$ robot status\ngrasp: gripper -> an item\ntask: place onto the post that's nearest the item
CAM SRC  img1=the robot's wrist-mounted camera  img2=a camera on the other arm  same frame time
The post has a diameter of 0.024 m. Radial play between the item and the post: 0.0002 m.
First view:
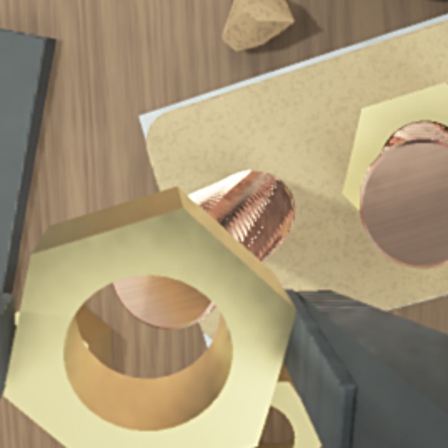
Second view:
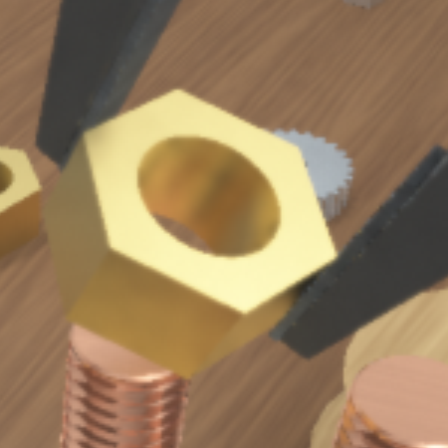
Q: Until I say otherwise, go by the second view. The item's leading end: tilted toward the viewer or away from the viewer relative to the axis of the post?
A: Away

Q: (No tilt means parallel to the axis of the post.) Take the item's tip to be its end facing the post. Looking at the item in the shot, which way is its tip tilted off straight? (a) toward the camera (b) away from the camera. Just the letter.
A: b

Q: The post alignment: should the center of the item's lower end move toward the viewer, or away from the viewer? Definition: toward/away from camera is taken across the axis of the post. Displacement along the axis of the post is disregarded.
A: Away

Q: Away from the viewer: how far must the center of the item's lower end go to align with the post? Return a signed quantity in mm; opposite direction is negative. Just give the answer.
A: 3.6

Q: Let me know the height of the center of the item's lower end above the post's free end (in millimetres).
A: 19.3 mm

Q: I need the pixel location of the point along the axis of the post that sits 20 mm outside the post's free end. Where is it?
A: (143, 250)

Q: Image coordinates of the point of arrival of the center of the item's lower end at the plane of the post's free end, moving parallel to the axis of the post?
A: (146, 349)

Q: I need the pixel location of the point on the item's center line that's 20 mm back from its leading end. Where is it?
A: (208, 196)

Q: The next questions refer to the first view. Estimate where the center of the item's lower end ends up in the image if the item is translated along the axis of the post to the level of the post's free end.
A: (183, 285)

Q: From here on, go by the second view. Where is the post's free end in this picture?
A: (133, 334)

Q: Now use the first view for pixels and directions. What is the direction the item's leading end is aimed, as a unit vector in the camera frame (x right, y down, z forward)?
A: [0.04, -0.09, 1.00]

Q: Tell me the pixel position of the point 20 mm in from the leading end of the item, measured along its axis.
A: (148, 355)

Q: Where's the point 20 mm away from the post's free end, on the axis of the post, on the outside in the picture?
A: (123, 300)

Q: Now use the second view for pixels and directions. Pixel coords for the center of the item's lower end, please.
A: (157, 268)

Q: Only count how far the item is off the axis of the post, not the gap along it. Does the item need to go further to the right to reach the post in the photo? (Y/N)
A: N

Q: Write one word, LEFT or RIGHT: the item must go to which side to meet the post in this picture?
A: LEFT

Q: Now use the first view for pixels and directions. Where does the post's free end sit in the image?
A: (163, 273)

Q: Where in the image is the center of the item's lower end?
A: (147, 312)
